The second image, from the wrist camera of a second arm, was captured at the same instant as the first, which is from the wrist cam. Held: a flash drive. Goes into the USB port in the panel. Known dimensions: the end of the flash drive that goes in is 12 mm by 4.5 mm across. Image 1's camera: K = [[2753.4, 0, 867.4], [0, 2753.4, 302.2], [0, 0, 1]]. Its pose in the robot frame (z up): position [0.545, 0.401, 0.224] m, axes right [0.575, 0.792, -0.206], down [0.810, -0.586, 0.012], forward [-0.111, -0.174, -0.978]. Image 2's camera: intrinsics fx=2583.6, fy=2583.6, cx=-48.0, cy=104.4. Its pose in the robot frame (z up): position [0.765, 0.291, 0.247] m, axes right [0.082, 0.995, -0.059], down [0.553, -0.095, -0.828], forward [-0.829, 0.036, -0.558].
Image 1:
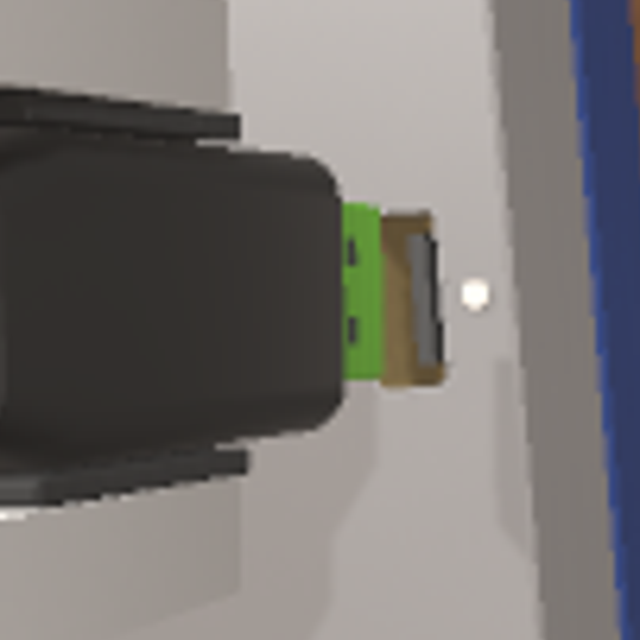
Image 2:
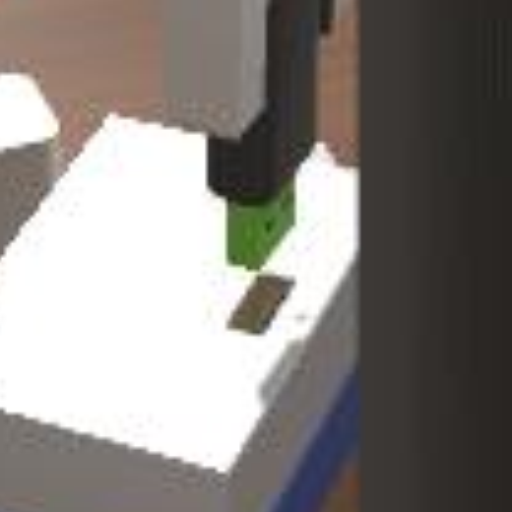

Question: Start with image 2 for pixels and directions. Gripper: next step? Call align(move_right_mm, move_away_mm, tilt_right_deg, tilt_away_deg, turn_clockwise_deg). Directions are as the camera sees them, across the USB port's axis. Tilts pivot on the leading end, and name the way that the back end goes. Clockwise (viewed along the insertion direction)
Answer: align(0.0, -0.7, 0, 0, -3)

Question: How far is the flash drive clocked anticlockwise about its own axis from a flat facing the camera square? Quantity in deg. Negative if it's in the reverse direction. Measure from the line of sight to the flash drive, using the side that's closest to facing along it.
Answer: -24
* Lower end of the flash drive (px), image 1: (353, 292)
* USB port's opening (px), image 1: (406, 300)
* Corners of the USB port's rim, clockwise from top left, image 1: (365, 215), (433, 209), (447, 385), (379, 390)
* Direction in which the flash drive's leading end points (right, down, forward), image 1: [0.21, -0.01, 0.98]
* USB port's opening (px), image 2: (260, 303)
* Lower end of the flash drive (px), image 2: (261, 244)
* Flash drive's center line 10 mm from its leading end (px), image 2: (262, 181)
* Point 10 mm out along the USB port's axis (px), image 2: (261, 242)
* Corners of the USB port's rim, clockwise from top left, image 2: (259, 271), (296, 280), (262, 337), (223, 327)
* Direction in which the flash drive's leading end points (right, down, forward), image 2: [0.06, 0.83, 0.56]
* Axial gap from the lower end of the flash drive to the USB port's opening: 9.2 mm
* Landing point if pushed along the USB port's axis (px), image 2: (261, 300)
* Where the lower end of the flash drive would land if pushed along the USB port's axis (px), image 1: (402, 291)

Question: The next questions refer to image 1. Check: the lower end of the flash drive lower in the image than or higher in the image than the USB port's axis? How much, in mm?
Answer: Higher, 0.7 mm
